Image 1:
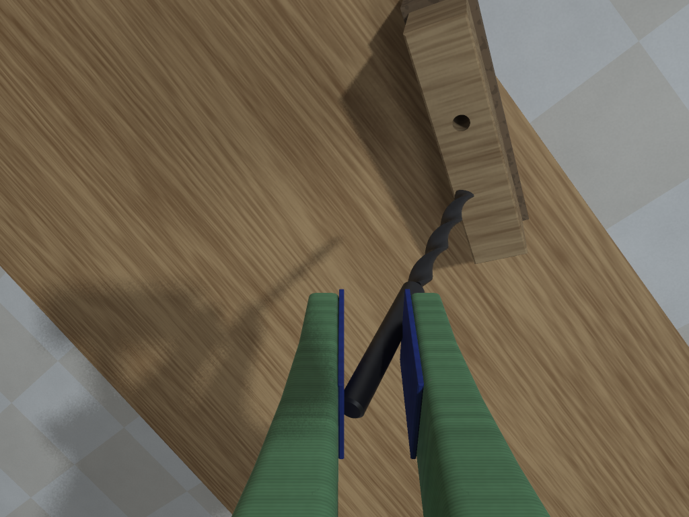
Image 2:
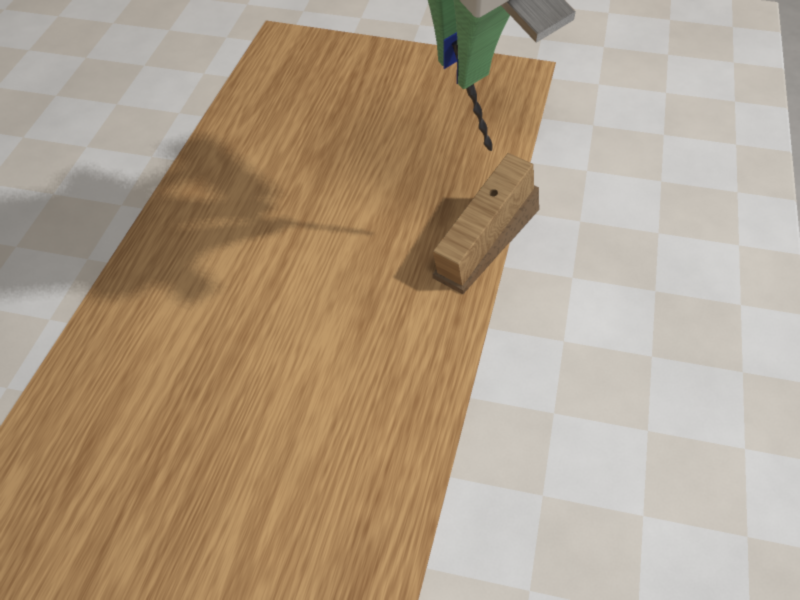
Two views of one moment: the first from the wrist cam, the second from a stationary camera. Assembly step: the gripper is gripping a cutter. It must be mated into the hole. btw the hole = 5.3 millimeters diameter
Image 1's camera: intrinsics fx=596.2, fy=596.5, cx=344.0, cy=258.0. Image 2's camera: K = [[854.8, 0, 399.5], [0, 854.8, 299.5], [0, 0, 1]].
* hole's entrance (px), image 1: [461, 123]
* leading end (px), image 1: [464, 193]
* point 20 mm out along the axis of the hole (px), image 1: [461, 151]
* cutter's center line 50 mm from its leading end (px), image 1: [394, 326]
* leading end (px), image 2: [489, 149]
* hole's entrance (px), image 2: [493, 192]
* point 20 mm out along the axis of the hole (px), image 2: [491, 172]
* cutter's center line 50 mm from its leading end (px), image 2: [466, 75]
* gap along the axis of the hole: 42.5 mm
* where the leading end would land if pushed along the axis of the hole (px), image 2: [493, 194]
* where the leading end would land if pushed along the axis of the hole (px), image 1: [464, 125]
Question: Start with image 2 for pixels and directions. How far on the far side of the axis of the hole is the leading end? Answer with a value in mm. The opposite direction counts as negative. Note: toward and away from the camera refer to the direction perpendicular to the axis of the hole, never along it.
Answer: -1.1
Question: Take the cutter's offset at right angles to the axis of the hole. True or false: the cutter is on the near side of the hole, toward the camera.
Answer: True
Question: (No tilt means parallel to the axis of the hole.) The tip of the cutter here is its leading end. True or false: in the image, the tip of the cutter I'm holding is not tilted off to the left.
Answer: True
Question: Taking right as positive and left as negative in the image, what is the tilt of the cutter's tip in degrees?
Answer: 10°
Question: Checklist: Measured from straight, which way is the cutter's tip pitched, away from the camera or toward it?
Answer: The tip is pitched 11° toward the camera.
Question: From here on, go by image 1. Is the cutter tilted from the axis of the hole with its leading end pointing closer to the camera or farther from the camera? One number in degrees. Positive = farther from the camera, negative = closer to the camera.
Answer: 0
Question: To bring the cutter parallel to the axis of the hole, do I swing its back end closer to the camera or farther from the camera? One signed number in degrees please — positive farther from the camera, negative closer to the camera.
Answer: 0
